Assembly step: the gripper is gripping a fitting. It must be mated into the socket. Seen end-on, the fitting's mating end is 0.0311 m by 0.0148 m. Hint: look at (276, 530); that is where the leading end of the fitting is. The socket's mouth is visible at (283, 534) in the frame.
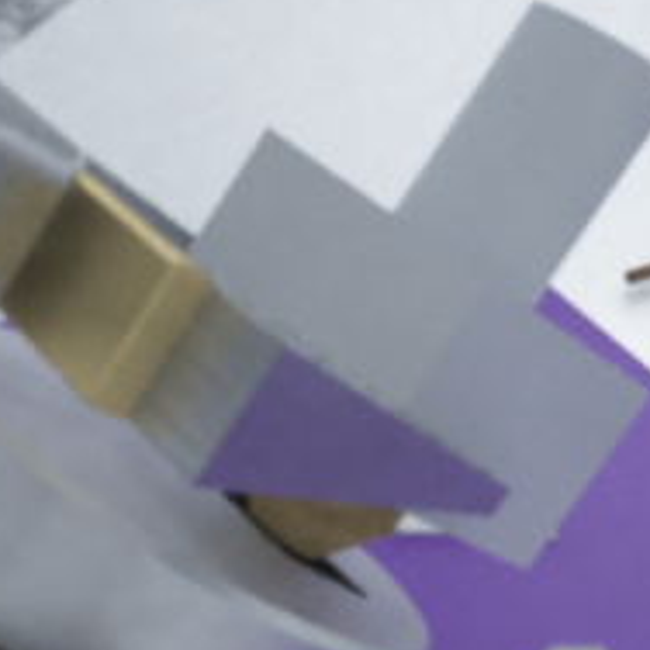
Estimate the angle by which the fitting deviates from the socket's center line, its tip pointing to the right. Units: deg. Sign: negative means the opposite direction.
0

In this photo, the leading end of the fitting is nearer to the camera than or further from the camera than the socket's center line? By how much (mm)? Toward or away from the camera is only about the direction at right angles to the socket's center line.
Unclear from this view: somewhere between 12.0 mm nearer and 0.0 mm. A closer look or another angle would help.
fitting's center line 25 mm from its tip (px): (361, 404)
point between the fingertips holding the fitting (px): (379, 401)
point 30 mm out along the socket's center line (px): (385, 383)

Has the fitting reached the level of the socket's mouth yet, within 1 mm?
yes
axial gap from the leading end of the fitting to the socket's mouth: 0.2 mm
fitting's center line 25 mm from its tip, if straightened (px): (361, 404)
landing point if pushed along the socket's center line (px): (275, 531)
